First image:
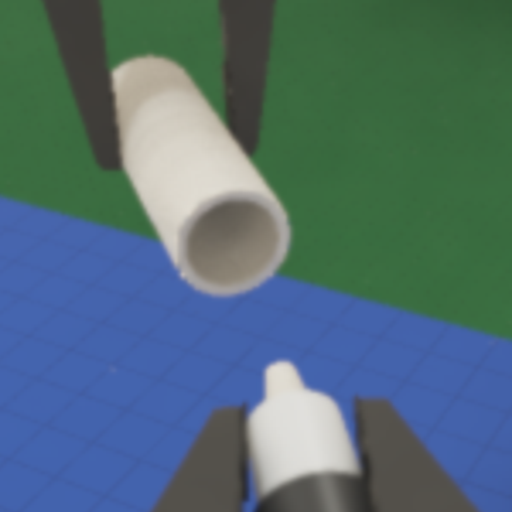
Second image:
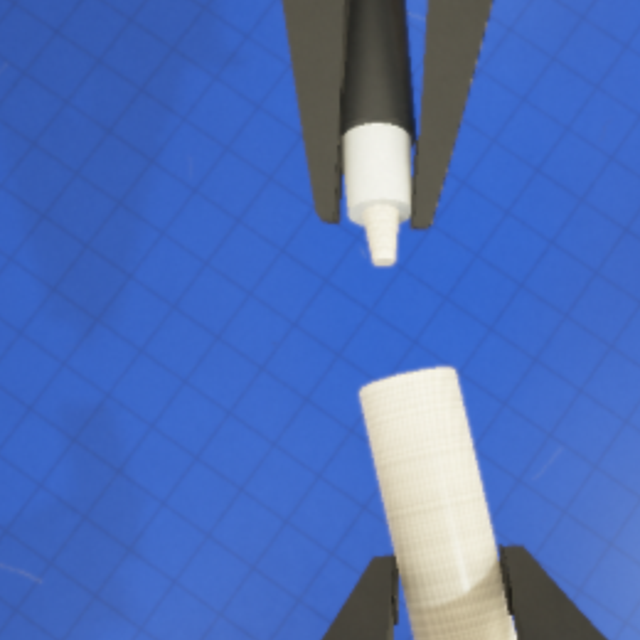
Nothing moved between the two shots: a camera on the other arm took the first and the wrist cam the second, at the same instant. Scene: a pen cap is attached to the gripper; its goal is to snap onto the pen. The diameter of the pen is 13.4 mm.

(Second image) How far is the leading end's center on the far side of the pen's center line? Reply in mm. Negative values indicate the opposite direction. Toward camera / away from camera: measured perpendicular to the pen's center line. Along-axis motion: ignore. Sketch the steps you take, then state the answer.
The second image: leading end at [406, 380], pen at [384, 262]
The first image: leading end at [232, 243], pen at [280, 374]
Let g be the gap along the axis, d the offset away from the second image's camera, and s the offset to the right in the second image
s ≈ 2.6 mm
In the second image it looks 20.7 mm out along the axis: 0.92 g + 0.39 d = 20.7
In the first image it looks 19.8 mm out along the axis: 0.68 g - 0.72 d + 0.1 s = 19.8
Solving: g = 24.3 mm, d = -4.2 mm
Final answer: -4.2
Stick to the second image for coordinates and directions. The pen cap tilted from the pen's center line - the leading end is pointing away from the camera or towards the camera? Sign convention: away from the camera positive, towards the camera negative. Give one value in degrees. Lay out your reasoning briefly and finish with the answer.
If it were straight, the pen cap would be seen about 74° from end-on
It's seen about 82° from end-on
Its back end leans 82 - 74 = 8° away from the camera, so its leading end points towards the camera
Final answer: -8
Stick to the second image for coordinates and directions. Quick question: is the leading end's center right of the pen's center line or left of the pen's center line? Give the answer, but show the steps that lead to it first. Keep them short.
Leading end at [406, 380], pen at [384, 262]
Gap along the axis ≈ 24.2 mm
Pushed straight on, it lands at [397, 252]
Its miss has a component of 14.3 px right
Scale that way ≈ 5.45 px/mm
Offset = 14.3 / 5.45 = 2.6 mm
Final answer: right
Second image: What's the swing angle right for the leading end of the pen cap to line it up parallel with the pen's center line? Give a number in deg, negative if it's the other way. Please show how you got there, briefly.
Leading end at [406, 380]
30 mm back along its center line: [444, 547]
If it were straight, that would be at [419, 550]
The difference has a component of 25.9 px right
At about 5.82 px/mm, that's 25.9 / 5.82 = 4.5 mm
Its back end leans asin(4.5 / 30) = 9° that way, so its leading end points left
Final answer: +9
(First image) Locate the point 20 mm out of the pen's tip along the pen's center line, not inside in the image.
[256, 281]
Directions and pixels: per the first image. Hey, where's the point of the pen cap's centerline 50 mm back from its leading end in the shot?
[153, 113]
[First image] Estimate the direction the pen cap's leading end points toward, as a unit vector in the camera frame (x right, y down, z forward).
[0.33, 0.47, -0.82]
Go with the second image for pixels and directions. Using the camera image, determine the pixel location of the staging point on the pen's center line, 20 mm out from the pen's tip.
[391, 365]
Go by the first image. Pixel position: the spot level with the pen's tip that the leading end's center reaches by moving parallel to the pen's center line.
[259, 353]
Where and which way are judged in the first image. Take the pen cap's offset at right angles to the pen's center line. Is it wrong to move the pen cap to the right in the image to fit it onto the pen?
No
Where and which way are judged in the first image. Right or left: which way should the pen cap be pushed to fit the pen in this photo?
It should be pushed to the right.
